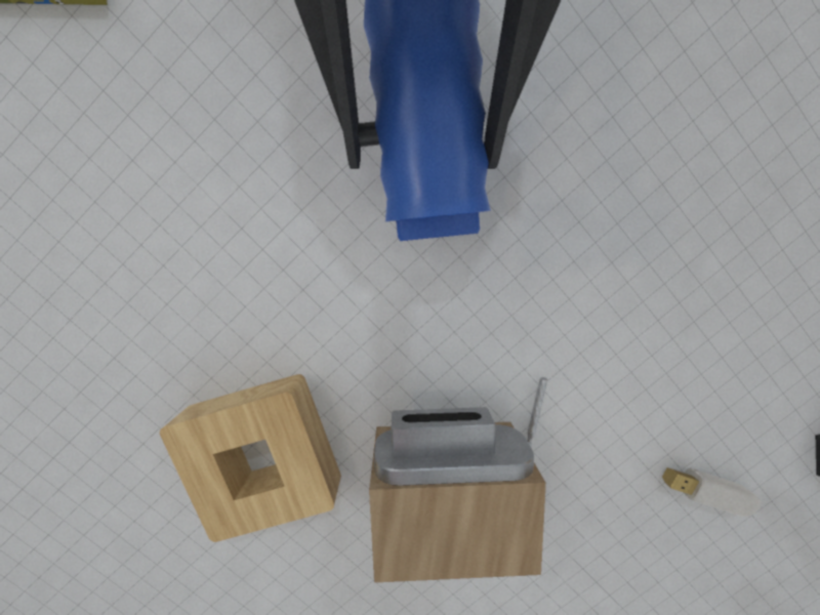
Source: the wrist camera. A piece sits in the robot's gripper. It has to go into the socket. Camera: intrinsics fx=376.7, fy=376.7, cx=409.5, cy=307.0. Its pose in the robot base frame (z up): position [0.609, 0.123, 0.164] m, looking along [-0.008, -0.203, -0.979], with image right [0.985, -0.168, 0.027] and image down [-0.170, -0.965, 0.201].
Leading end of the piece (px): (438, 237)
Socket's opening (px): (441, 417)
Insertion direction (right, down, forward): [0.03, 0.98, 0.20]
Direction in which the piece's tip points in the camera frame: [0.10, 0.97, 0.21]
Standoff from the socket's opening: 70.3 mm
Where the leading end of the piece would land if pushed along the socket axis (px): (440, 419)

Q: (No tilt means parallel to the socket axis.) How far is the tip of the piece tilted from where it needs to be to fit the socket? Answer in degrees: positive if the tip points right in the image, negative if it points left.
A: +4°

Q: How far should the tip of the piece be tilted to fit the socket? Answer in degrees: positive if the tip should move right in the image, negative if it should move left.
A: -4°

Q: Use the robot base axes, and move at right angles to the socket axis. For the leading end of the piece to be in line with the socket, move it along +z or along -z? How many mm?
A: -z, 2.1 mm

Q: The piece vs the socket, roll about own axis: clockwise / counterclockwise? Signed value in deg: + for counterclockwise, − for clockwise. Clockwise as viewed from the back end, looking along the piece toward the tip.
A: -2

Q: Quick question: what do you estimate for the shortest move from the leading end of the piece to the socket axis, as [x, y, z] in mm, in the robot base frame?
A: [0.5, -0.1, -2.1]

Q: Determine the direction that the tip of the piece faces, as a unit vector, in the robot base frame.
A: [-0.07, -1.00, -0.01]

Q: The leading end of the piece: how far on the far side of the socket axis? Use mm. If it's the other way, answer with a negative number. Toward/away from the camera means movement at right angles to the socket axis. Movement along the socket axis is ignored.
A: -2.1

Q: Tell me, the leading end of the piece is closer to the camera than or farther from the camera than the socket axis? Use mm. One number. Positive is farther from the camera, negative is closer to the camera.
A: -2.1

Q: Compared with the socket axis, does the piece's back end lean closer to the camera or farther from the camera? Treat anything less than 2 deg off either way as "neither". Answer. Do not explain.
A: neither

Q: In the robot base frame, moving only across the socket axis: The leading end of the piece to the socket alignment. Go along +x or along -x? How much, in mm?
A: +x, 0.5 mm

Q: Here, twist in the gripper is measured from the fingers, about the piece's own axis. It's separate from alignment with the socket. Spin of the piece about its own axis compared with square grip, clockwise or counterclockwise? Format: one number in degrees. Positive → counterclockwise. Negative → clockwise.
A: 0
